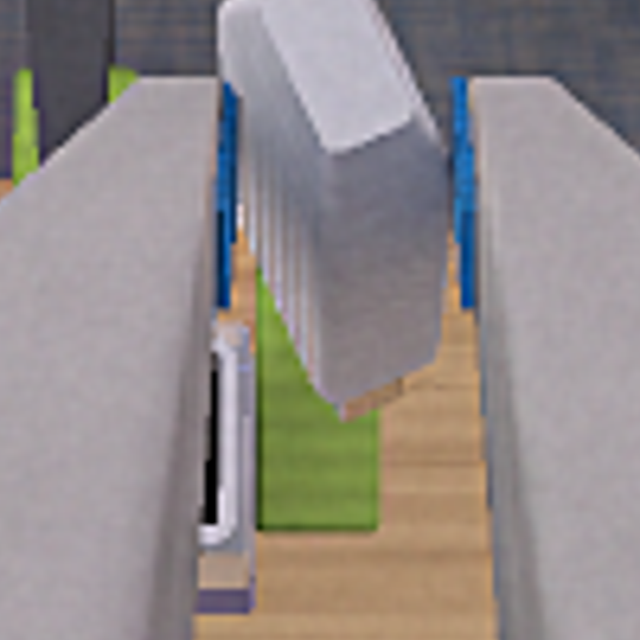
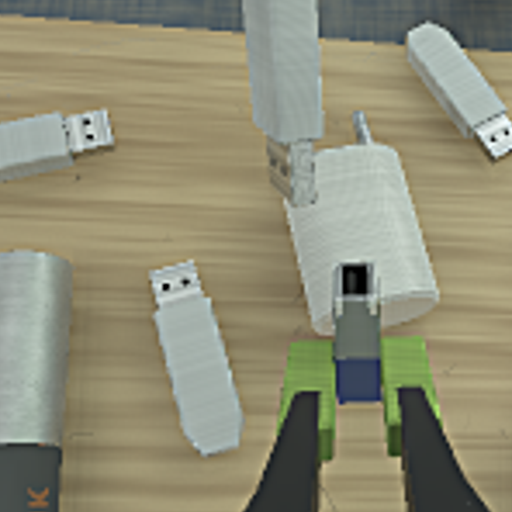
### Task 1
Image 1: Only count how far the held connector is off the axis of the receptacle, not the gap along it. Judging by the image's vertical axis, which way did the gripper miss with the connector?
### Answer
Up

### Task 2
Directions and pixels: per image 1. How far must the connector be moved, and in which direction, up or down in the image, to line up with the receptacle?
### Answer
2.7 mm down

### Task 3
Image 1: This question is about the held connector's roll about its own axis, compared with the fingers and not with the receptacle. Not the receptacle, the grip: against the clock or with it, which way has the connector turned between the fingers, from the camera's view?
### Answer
against

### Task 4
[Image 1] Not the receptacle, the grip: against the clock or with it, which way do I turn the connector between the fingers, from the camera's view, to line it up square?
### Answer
with

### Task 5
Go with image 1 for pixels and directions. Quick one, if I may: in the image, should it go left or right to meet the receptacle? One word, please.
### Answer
left

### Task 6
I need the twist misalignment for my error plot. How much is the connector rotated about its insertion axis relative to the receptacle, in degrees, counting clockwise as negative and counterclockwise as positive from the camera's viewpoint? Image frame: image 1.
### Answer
24°

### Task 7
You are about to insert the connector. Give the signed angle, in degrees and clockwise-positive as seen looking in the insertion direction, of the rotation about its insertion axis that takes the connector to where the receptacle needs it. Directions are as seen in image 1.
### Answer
+24°

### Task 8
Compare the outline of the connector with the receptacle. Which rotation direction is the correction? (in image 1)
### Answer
Clockwise
